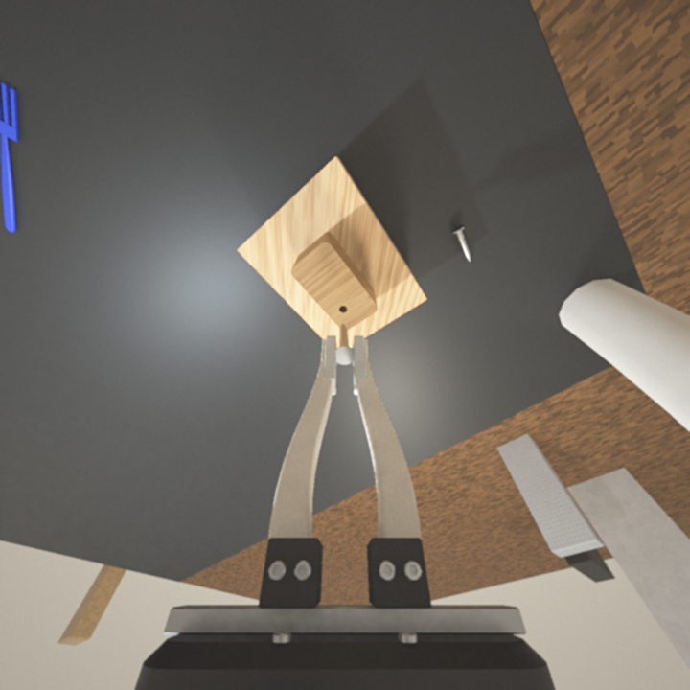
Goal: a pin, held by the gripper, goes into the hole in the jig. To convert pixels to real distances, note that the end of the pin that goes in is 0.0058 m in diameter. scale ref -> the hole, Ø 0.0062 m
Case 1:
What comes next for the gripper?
Shift the pin 1 mm toward the camera. Then slide it straight in.
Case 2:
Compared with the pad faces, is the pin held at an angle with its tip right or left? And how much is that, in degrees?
Left, 1.9°
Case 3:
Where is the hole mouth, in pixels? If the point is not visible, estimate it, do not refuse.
(343, 309)
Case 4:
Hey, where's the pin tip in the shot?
(343, 323)
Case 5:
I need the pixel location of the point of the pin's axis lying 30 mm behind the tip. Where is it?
(344, 348)
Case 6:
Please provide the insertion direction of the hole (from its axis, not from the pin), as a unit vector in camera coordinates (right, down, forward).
[0.00, -0.57, 0.82]
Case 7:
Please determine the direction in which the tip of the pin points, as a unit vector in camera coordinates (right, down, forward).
[-0.03, -0.55, 0.84]
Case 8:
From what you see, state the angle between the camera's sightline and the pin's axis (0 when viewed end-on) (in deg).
28.7°
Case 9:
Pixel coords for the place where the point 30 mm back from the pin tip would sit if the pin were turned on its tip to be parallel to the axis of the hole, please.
(342, 349)
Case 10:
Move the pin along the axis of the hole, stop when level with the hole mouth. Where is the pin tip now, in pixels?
(343, 310)
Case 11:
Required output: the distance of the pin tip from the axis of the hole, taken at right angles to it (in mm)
1 mm
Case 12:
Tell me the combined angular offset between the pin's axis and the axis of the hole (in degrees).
2.4°
